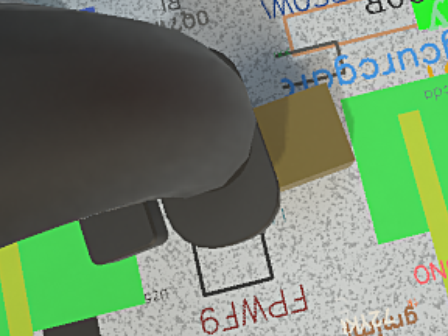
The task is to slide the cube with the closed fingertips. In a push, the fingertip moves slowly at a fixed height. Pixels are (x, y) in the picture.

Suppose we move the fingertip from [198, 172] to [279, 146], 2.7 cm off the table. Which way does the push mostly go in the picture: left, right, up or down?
right

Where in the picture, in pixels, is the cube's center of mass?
[301, 139]

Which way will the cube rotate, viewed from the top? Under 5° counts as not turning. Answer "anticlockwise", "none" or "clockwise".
none
